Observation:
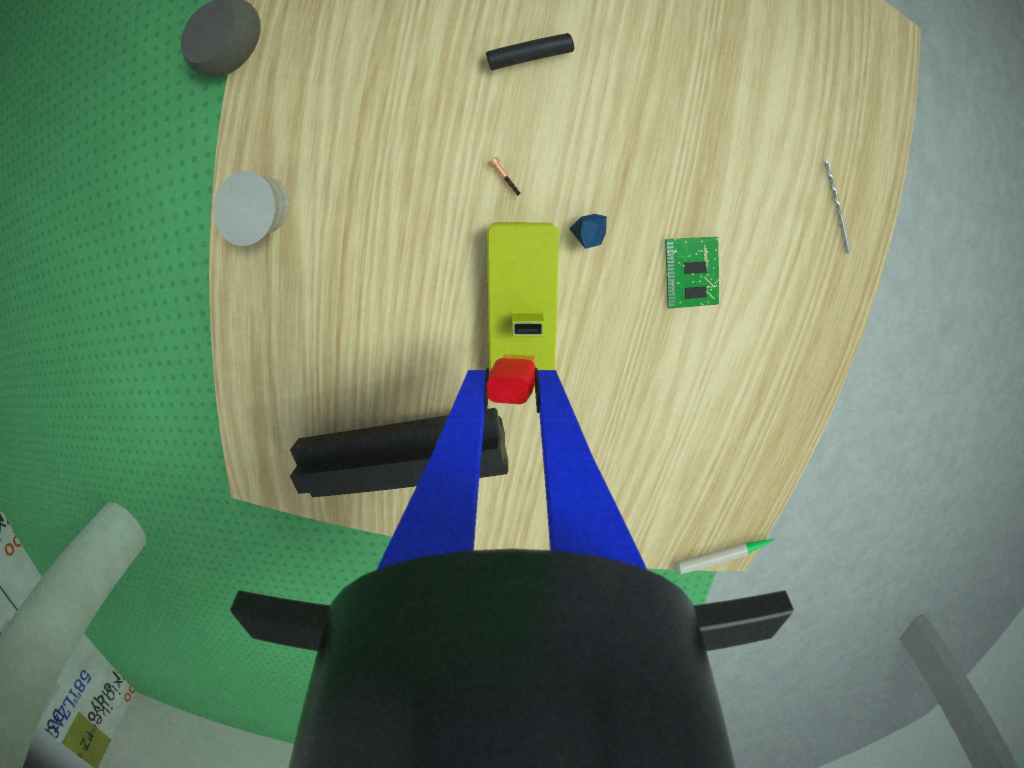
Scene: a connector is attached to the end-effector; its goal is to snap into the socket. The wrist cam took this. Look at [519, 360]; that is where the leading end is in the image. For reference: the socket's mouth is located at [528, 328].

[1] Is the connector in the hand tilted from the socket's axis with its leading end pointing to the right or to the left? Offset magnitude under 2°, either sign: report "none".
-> right

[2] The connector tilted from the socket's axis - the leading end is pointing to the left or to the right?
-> right

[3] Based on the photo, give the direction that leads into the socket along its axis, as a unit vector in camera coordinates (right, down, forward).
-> [0.00, -0.40, 0.91]

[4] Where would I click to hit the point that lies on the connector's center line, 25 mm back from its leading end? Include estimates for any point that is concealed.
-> [509, 385]

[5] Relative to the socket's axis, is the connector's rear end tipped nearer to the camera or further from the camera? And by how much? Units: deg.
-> nearer, 1.3°

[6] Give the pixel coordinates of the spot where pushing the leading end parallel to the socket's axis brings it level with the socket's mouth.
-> [518, 329]

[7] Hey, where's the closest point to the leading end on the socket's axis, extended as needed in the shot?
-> [531, 360]

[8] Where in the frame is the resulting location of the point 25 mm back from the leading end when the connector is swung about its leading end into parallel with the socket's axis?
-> [520, 386]
